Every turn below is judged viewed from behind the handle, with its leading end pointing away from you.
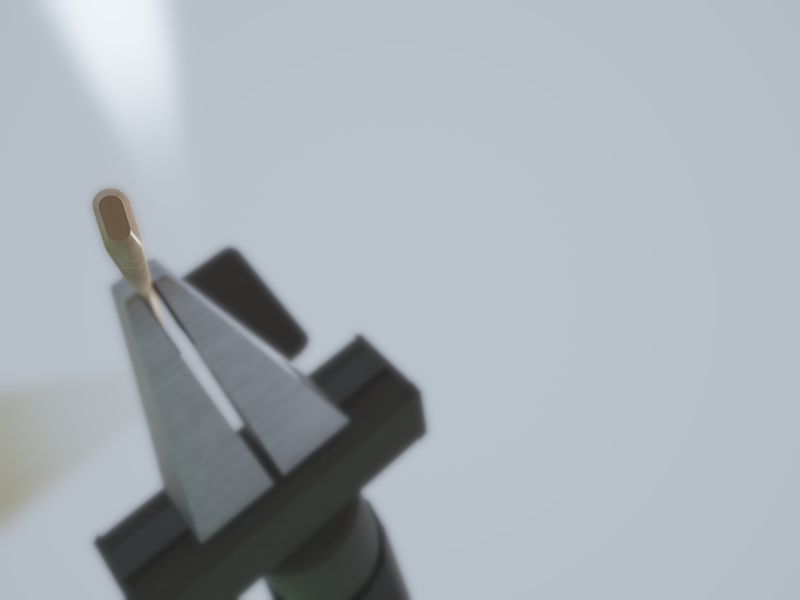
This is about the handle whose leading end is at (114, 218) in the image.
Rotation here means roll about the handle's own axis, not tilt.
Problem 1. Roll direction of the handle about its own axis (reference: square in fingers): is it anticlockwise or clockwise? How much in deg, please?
anticlockwise, 19.3°
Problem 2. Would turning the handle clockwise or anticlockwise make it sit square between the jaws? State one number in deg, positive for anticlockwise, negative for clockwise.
-19.3
